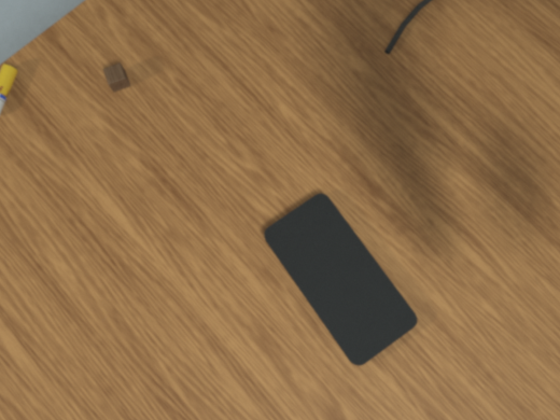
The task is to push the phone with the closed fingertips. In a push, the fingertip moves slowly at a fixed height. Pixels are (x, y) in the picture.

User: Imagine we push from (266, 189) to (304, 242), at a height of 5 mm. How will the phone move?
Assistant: It slides along with almost no turn.
